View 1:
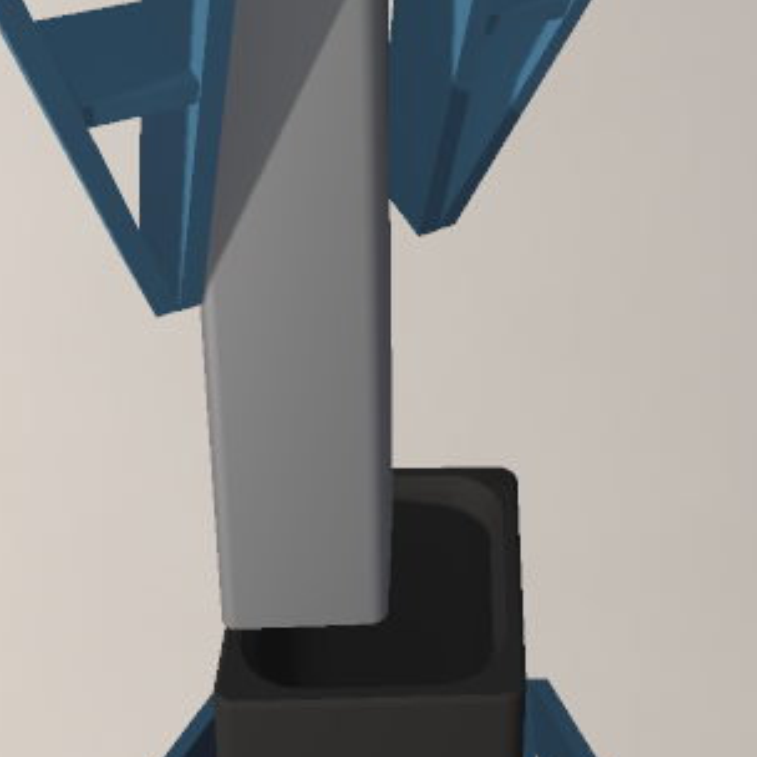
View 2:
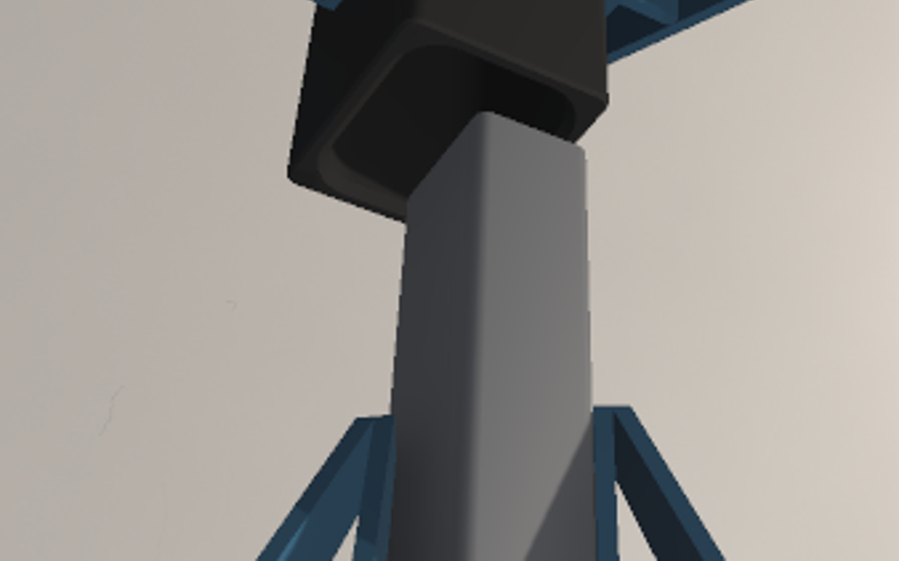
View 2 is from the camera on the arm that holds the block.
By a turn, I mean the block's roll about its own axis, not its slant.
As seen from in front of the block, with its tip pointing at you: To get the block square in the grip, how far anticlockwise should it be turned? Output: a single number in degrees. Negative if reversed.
-31.0
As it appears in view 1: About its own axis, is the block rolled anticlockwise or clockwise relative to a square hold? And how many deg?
31.0° clockwise
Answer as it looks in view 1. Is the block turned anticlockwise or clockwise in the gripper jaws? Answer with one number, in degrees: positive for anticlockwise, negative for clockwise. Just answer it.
-31.0
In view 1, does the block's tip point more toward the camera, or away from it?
away
